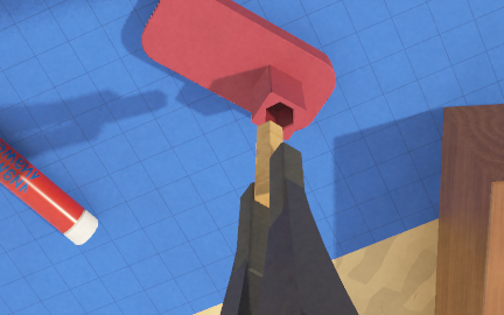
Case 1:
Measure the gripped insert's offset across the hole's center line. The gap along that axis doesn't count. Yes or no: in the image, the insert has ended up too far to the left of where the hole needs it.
Yes
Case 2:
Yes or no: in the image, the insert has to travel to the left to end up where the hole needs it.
No
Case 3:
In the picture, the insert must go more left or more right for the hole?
More right
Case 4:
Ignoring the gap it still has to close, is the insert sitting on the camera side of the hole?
Yes
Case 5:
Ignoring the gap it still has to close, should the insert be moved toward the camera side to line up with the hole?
No
